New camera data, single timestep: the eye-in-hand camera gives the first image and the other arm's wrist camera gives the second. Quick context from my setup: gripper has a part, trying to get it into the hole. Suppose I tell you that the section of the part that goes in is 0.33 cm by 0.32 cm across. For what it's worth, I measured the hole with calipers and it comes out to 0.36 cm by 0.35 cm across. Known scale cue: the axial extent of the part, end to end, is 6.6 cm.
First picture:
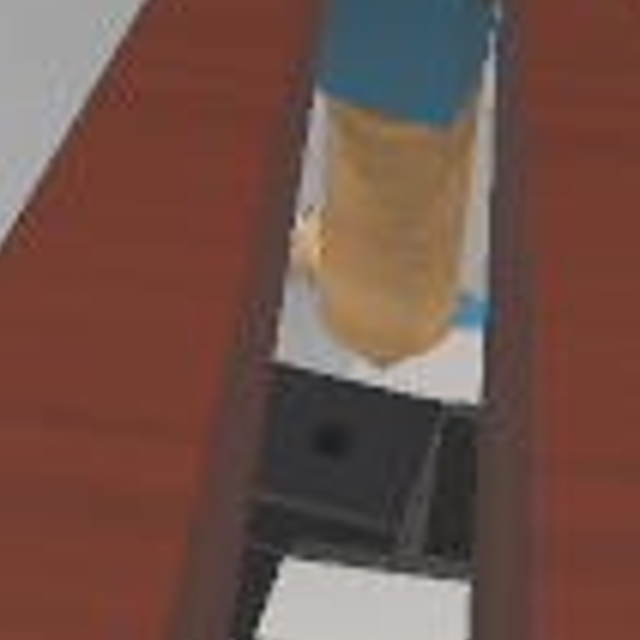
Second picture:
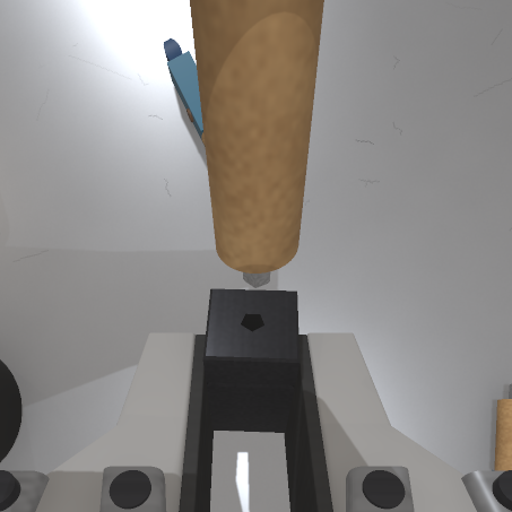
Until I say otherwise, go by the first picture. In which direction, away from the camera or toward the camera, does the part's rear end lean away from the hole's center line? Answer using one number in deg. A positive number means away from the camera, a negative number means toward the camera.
-2
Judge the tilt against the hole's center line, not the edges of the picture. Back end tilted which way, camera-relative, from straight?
Toward the camera.
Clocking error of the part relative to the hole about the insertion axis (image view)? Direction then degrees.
CW 6 deg
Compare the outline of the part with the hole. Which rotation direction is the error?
Clockwise
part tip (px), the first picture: (381, 356)
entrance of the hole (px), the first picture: (333, 441)
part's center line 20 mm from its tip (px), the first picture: (398, 164)
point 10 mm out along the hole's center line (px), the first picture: (340, 358)
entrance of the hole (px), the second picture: (252, 321)
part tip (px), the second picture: (257, 279)
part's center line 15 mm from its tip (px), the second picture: (256, 151)
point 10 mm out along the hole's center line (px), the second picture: (254, 268)
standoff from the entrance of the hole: 11 mm
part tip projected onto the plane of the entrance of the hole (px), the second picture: (254, 337)
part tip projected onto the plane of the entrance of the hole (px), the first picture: (371, 446)
